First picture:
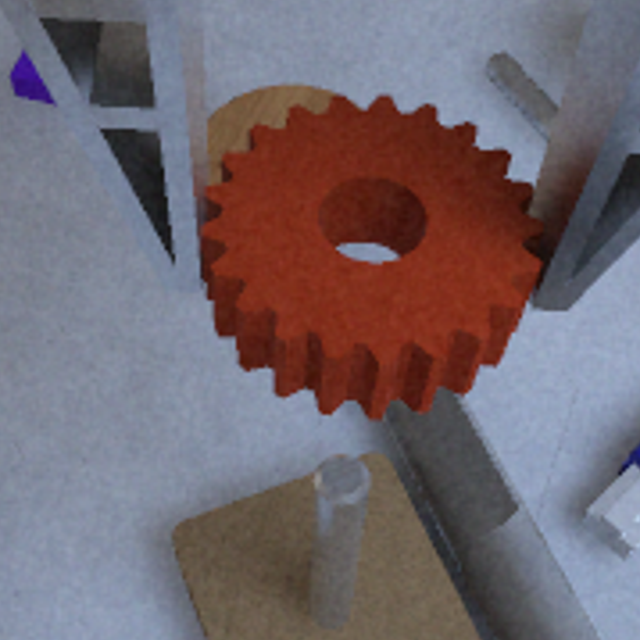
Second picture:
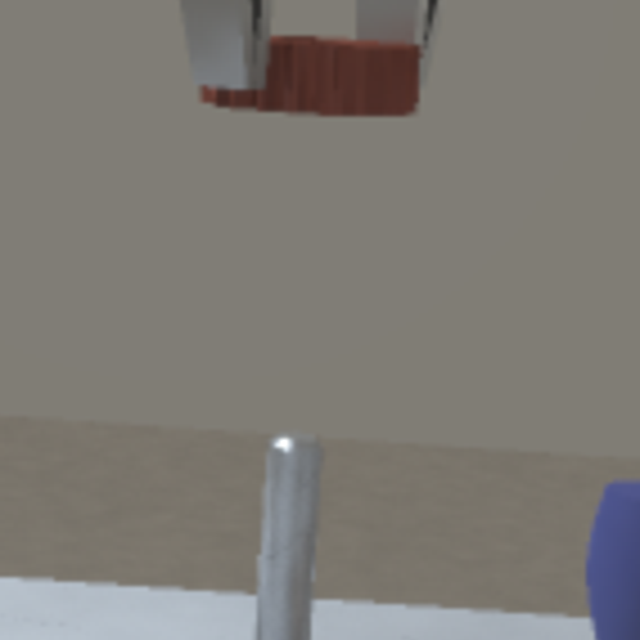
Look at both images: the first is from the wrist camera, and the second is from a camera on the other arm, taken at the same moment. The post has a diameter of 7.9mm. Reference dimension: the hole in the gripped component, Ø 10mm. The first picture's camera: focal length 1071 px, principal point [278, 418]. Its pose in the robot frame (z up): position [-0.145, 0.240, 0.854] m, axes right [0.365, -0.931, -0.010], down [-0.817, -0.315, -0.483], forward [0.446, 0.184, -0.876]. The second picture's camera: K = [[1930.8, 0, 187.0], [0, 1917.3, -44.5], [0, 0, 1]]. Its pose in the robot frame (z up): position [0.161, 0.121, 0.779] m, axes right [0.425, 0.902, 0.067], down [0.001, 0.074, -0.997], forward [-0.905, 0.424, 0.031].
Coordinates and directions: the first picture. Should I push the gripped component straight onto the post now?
Not yet. Shift the gripped component 0.15 cm farther from the camera. Then push it straight on.
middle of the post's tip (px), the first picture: [342, 476]
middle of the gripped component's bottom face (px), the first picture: [363, 282]
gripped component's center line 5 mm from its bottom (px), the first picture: [367, 250]
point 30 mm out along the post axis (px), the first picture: [353, 361]
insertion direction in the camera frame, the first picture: [0.01, 0.48, 0.88]
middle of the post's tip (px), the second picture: [295, 436]
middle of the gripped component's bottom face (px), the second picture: [308, 107]
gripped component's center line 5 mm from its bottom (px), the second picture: [310, 72]
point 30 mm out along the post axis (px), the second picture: [309, 227]
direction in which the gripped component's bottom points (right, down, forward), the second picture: [-0.05, 1.00, -0.01]
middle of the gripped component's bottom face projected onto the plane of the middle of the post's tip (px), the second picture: [287, 434]
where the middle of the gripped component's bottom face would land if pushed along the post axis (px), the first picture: [342, 486]
